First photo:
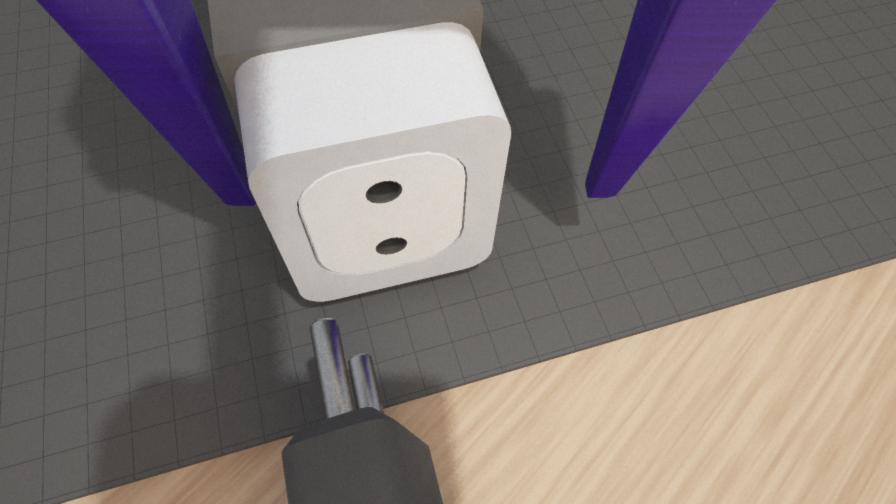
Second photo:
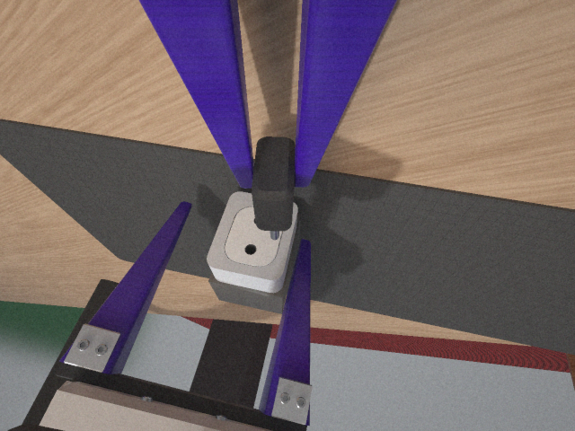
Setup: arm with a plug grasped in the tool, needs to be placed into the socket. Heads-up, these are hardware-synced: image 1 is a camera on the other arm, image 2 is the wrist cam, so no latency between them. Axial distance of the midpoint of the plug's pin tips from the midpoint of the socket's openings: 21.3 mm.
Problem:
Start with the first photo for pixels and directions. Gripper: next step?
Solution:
Twist the plug 10° clockwise, as seen from its back end. Move the plug 12 mm to the right. Then guide it straight in.
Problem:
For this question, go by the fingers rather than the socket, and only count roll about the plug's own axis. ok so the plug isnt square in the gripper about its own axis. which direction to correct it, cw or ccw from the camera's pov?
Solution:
ccw
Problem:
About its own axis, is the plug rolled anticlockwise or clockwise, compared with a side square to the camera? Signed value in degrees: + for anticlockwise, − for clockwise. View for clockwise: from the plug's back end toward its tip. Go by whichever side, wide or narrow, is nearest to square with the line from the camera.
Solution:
14
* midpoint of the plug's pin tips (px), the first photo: [342, 341]
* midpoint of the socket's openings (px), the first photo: [388, 221]
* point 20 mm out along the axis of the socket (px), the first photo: [413, 317]
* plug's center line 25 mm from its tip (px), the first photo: [373, 495]
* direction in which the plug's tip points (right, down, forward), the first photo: [-0.26, -0.85, 0.46]
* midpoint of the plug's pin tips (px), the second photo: [275, 220]
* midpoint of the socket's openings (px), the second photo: [255, 234]
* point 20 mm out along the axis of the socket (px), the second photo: [252, 216]
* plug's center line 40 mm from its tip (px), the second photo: [274, 169]
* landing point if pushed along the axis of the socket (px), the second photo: [276, 239]
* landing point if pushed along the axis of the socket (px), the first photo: [321, 235]
